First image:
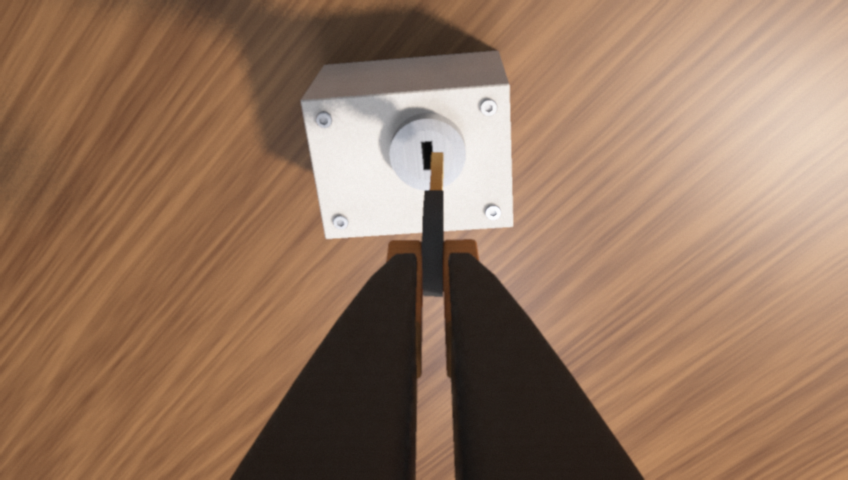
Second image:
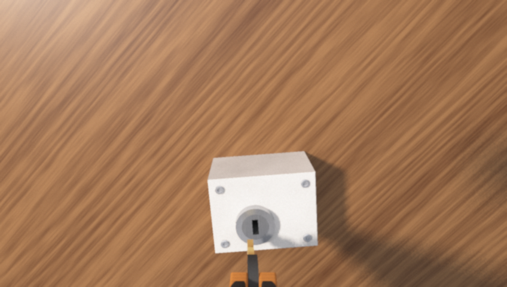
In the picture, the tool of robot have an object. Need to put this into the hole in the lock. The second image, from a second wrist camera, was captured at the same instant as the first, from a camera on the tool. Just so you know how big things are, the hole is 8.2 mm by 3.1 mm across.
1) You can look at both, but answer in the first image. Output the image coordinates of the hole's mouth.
(427, 155)

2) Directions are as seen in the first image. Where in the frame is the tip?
(438, 161)

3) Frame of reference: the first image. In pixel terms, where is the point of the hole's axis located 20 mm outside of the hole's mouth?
(425, 186)

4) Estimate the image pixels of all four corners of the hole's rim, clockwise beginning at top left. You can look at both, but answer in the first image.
(420, 141), (432, 140), (434, 169), (423, 170)

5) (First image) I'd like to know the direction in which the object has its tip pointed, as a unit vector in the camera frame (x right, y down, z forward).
[0.04, -0.55, 0.83]

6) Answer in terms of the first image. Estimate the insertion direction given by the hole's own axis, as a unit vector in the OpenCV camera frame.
[0.03, -0.47, 0.88]

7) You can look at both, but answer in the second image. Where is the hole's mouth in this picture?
(255, 227)

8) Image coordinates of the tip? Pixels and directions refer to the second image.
(250, 243)

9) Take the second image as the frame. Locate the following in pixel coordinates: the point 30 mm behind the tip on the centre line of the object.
(252, 274)

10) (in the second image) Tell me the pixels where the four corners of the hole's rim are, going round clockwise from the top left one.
(251, 220), (257, 219), (258, 234), (252, 234)

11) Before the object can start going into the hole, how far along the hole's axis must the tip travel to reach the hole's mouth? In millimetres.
11.2 mm

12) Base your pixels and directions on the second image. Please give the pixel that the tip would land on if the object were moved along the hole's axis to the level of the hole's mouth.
(249, 232)

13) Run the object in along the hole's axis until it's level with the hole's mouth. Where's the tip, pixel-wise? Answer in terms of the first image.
(438, 145)

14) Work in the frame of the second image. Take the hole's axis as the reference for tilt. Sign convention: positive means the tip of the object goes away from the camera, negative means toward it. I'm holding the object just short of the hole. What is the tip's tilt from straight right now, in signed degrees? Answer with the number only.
5

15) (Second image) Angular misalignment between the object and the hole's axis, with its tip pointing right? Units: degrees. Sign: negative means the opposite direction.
-1

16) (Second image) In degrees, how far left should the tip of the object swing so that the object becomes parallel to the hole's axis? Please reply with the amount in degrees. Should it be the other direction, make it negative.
-1

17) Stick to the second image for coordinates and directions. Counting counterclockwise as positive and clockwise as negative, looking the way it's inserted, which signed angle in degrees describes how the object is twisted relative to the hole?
-4°

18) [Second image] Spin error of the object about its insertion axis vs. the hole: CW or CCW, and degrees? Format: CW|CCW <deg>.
CW 4

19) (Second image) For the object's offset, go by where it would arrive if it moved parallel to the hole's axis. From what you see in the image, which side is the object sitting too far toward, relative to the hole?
The left

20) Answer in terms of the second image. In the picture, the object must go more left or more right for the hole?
More right

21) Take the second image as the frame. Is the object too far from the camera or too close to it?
Too far from the camera, by 2.8 mm.

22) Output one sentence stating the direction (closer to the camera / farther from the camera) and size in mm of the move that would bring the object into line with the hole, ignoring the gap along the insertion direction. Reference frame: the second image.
Move it 2.8 mm closer to the camera.

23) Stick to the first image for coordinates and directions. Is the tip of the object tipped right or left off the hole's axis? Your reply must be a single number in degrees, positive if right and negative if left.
1

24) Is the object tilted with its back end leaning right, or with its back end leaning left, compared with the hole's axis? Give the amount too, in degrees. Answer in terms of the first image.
left, 1°
